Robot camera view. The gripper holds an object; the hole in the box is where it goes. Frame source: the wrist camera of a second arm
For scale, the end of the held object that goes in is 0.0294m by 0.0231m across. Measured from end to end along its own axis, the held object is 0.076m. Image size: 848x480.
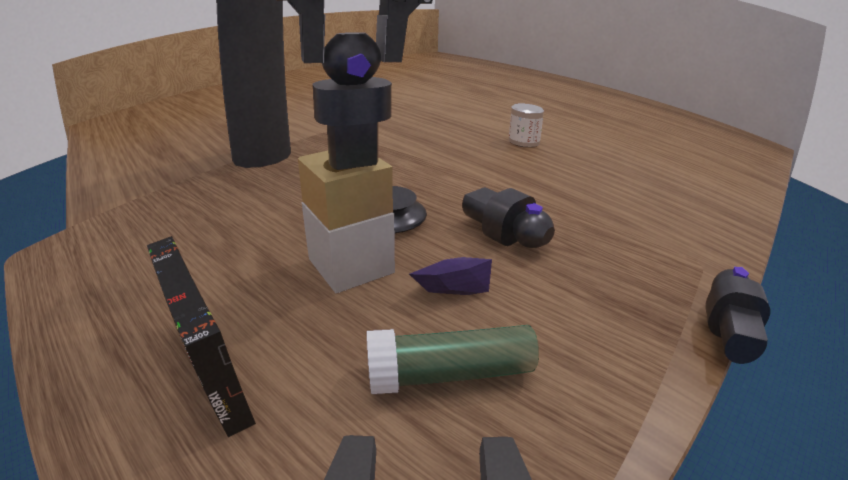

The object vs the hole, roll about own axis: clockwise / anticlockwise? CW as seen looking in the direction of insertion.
Clockwise
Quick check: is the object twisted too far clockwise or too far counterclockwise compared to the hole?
clockwise
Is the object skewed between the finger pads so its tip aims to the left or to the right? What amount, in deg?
Right, 3°
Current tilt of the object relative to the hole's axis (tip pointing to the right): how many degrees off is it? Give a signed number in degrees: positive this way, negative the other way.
-1
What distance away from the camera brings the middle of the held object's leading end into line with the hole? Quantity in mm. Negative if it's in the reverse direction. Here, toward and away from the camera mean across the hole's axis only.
8.0
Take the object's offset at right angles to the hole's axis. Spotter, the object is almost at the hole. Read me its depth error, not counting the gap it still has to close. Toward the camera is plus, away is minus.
+8.0 mm
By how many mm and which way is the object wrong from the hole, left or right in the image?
3.2 mm right
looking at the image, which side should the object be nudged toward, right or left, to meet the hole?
left
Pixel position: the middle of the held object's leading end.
[353, 163]
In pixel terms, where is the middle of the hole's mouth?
[348, 163]
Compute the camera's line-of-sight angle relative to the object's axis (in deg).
70°
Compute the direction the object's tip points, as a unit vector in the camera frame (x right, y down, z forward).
[-0.03, 0.86, 0.51]
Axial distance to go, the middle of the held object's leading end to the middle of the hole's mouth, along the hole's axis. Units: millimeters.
3.1 mm
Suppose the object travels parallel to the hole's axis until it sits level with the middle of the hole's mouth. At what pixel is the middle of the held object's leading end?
[353, 167]
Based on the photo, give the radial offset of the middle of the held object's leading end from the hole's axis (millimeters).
8.6 mm
